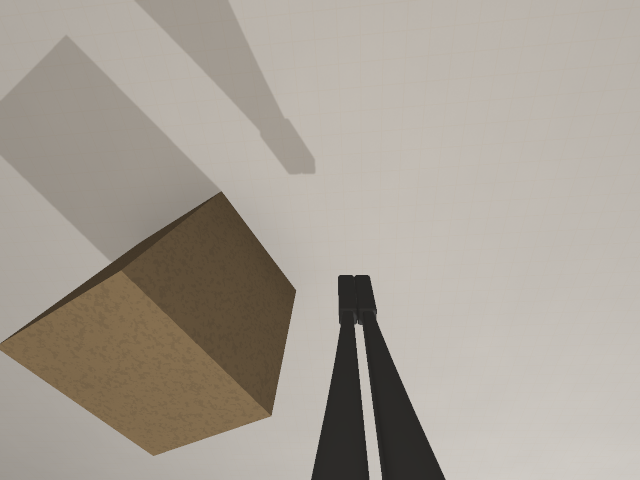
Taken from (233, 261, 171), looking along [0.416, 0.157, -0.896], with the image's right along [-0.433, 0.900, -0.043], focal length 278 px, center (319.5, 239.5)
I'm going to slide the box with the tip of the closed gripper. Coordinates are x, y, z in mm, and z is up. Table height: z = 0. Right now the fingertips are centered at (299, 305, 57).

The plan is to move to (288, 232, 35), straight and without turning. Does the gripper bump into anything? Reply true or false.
false

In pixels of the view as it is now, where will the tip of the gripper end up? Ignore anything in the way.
(233, 185)

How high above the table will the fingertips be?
35 mm
